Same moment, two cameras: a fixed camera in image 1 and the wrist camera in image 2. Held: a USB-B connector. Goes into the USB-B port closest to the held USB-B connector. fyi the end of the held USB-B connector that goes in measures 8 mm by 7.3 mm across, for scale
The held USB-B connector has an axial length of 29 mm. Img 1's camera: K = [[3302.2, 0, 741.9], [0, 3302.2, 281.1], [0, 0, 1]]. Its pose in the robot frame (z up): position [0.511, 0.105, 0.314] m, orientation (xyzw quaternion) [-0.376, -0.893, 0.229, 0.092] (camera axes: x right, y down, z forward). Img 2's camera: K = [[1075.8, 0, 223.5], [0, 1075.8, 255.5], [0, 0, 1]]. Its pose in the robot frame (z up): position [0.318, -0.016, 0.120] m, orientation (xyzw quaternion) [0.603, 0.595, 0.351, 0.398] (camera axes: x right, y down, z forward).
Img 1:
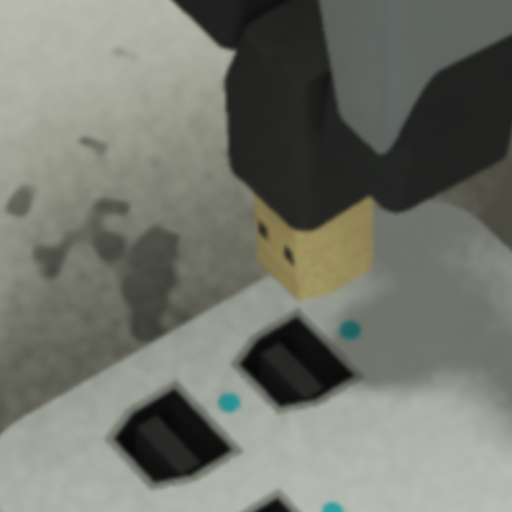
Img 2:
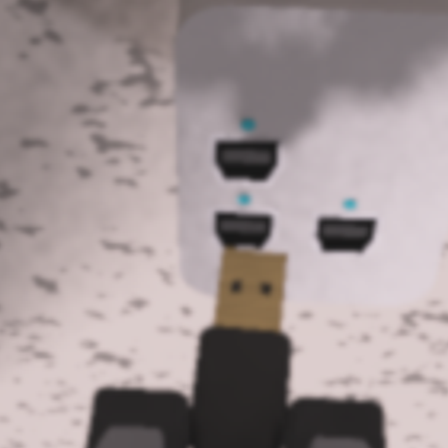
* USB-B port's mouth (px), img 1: [293, 365]
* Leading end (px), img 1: [310, 262]
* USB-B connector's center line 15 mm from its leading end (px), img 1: [307, 151]
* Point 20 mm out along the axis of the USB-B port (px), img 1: [309, 228]
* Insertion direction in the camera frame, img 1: [-0.18, 0.61, 0.77]
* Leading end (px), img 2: [254, 266]
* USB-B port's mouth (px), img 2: [246, 160]
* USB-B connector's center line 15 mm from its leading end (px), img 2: [243, 370]
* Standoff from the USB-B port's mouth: 17.7 mm
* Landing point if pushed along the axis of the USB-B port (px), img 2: [258, 166]
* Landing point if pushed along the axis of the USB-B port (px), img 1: [295, 382]
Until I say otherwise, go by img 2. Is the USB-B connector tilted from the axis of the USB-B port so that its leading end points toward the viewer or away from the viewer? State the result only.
Toward
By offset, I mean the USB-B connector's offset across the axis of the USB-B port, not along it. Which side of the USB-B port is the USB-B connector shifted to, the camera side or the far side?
The far side, 1.0 mm.
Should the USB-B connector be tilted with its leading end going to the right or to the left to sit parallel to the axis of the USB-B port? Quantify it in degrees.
3 degrees left
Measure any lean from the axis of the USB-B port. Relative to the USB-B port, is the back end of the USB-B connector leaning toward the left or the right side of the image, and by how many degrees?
Toward the left side, 3 degrees
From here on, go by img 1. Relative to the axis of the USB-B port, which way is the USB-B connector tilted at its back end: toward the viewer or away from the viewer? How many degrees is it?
1 degree toward
